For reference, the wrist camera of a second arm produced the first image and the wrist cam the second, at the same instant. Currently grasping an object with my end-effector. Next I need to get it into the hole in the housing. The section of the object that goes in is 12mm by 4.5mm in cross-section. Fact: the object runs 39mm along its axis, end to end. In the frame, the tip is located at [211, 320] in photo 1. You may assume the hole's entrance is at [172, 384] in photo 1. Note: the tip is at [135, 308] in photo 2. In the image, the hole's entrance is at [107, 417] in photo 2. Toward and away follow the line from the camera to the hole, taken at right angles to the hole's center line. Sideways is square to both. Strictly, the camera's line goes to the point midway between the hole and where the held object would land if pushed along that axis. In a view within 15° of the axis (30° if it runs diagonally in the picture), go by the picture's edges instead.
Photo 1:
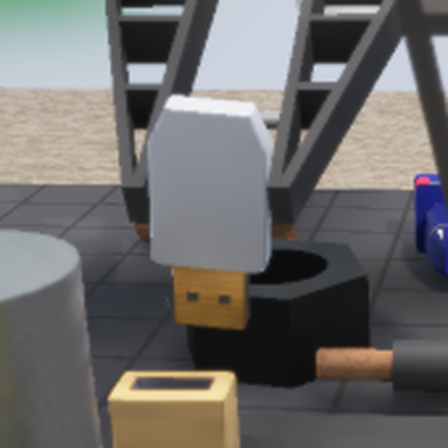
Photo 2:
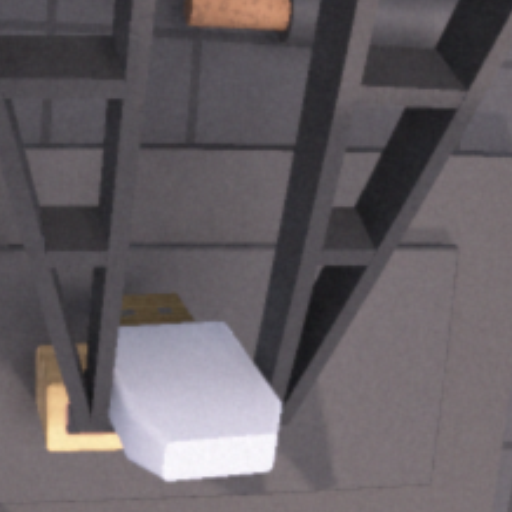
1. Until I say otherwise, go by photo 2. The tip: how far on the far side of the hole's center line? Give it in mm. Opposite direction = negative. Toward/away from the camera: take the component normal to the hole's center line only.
-15
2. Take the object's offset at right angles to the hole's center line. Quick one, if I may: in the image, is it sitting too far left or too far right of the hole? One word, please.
right
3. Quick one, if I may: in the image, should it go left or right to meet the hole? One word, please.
left
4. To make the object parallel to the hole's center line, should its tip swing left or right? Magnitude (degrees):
Right, 0.9°
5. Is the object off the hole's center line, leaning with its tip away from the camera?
No
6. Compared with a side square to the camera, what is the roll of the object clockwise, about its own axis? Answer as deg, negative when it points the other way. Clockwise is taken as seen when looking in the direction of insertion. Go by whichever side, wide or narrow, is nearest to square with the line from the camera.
30.4
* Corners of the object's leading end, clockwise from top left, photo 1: [179, 310], [249, 317], [244, 330], [174, 324]
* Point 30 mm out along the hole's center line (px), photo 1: [156, 201]
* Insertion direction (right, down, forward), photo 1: [0.01, 0.93, 0.37]
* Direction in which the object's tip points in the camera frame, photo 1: [-0.08, 0.85, 0.52]
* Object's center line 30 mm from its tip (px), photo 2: [197, 416]
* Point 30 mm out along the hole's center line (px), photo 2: [140, 504]
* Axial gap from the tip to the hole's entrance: 4 mm
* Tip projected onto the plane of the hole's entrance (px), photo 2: [130, 300]
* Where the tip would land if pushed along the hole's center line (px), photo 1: [213, 341]
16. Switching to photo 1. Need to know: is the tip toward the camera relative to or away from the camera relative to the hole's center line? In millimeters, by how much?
Away, 17 mm
